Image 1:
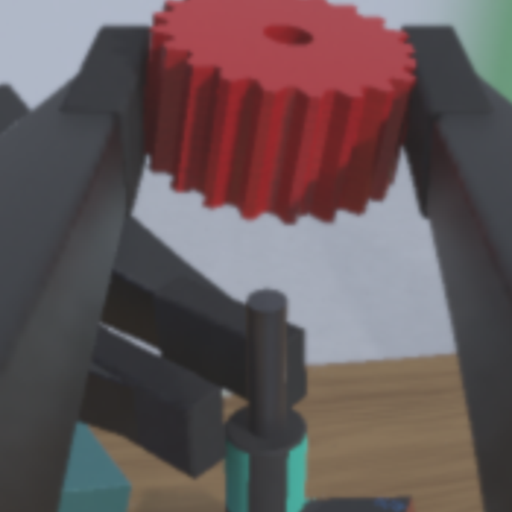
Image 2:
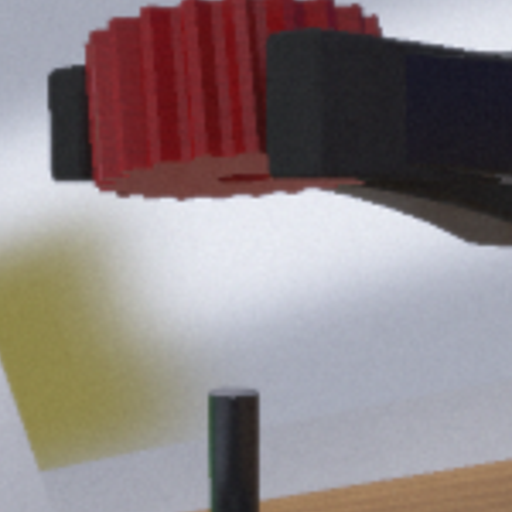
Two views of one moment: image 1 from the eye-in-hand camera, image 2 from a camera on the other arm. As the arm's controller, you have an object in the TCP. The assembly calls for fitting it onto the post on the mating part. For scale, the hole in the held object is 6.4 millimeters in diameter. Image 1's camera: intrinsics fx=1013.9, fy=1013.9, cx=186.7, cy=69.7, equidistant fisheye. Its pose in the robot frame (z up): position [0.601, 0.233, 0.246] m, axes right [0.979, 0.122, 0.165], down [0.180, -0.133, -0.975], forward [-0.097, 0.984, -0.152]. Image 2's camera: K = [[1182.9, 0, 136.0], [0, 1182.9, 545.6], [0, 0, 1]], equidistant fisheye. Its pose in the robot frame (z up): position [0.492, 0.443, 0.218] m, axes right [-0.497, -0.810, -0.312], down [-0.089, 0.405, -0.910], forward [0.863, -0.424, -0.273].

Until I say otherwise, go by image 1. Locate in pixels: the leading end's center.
[267, 153]

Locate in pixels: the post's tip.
[267, 300]

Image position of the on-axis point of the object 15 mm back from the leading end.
[286, 48]

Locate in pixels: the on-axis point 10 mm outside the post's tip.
[267, 240]

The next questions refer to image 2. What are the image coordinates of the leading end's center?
[244, 178]

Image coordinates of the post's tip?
[233, 392]

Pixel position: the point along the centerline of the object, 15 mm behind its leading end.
[234, 51]

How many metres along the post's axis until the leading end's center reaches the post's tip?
0.0245 m

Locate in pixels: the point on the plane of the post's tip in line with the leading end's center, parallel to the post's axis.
[247, 390]

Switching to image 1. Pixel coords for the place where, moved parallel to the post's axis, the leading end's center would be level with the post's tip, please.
[267, 307]

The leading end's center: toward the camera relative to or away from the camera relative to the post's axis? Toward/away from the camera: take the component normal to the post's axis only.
toward

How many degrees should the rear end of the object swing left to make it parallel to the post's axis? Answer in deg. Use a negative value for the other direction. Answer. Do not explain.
9

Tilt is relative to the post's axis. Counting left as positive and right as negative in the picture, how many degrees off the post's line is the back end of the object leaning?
-9°

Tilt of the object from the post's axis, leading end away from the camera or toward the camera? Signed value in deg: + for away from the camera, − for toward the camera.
3

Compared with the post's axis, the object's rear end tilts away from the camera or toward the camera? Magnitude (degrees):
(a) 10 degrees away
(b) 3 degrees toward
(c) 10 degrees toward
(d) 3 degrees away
b

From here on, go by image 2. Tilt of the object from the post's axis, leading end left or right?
right

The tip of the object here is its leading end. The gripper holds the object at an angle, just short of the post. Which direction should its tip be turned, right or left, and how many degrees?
Left, 3 degrees
